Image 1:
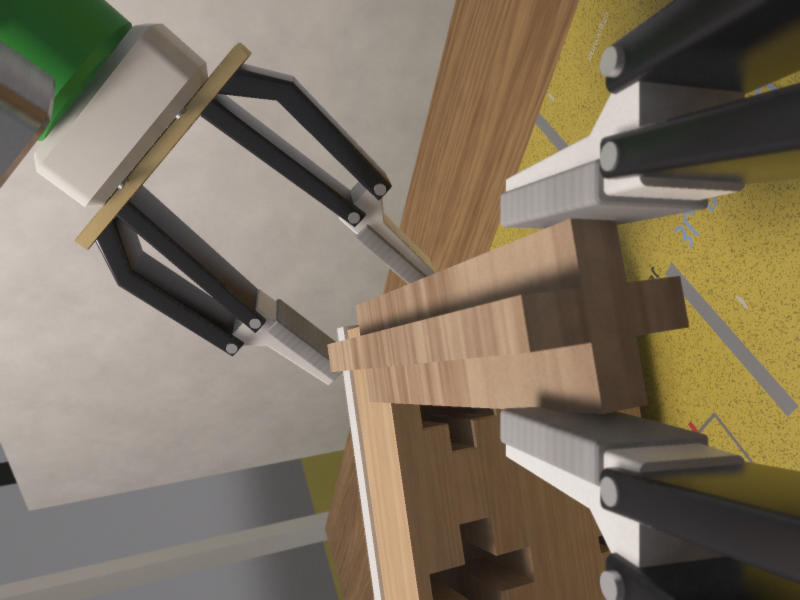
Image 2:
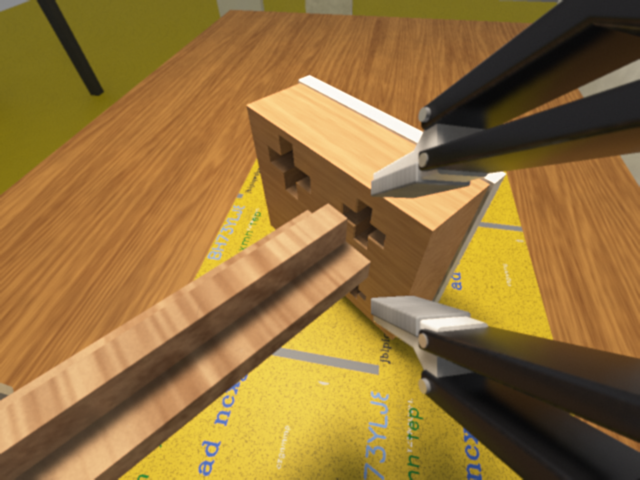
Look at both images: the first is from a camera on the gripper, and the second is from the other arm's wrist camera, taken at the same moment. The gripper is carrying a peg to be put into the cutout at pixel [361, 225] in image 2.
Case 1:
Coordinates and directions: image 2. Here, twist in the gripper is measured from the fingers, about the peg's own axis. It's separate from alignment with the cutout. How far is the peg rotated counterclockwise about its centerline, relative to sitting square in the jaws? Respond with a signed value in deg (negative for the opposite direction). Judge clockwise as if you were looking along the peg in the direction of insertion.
6
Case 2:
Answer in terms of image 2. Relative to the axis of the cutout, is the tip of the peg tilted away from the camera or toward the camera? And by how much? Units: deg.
0°
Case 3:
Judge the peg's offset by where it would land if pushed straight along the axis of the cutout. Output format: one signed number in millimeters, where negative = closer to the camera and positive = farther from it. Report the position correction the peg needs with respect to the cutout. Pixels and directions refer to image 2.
67.5
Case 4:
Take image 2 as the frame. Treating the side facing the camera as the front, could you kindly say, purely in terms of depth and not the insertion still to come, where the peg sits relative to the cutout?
In front of it
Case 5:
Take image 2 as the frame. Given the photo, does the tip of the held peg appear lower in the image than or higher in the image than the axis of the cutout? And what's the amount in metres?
higher, 0.0002 m
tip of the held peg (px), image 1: [375, 351]
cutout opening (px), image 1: [458, 409]
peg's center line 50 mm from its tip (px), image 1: [423, 343]
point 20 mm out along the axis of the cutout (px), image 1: [476, 410]
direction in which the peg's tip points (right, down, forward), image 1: [-0.34, 0.12, 0.93]
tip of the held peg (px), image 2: [336, 242]
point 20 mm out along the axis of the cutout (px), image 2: [340, 239]
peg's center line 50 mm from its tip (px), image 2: [237, 312]
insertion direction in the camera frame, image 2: [0.76, -0.51, 0.41]
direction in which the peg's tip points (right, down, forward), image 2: [0.75, -0.52, 0.41]
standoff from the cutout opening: 0.0571 m
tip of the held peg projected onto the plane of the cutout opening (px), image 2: [419, 184]
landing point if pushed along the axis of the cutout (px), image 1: [338, 357]
